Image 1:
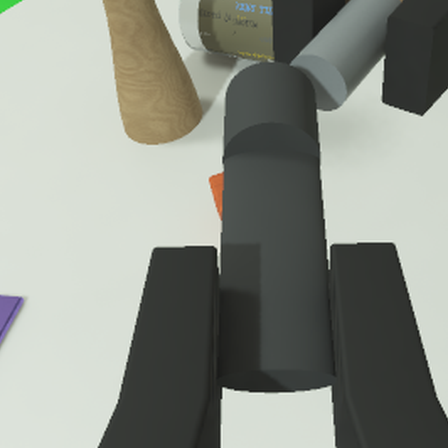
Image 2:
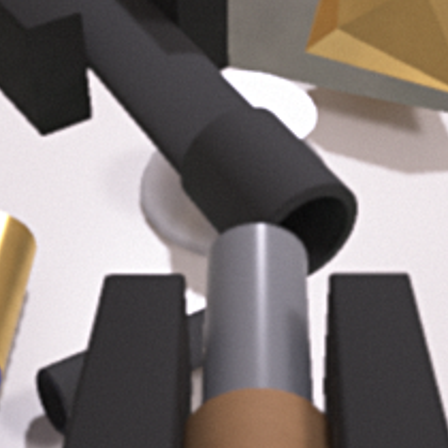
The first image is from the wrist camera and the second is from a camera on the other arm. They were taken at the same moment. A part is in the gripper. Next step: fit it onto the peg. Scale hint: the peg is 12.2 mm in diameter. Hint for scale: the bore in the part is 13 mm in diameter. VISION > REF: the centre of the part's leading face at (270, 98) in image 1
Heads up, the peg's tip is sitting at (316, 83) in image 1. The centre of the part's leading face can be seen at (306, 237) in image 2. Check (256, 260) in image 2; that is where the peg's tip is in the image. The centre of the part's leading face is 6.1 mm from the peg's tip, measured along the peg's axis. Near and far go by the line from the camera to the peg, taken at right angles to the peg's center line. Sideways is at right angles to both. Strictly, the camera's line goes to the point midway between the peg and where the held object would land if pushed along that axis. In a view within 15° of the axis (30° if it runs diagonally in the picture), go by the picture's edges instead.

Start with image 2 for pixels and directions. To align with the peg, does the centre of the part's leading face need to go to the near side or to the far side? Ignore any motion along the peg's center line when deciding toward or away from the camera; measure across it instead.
Near side
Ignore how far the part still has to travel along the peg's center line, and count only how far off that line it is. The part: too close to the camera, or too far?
Too far
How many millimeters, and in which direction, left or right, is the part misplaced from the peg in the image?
6 mm, right
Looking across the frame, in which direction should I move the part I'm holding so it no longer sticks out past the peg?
To the left.
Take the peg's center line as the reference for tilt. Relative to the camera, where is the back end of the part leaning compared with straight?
Toward the camera
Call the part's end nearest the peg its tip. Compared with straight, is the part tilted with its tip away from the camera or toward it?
It's tilted with its tip away from the camera.
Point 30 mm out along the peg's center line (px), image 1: (228, 181)
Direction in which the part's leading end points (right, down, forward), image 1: [0.01, -0.66, 0.75]
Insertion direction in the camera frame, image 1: [0.53, -0.60, 0.60]
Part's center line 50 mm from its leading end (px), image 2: (126, 39)
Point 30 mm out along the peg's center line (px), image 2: (255, 113)
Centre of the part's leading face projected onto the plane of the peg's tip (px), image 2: (308, 270)
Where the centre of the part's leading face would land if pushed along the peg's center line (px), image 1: (287, 80)
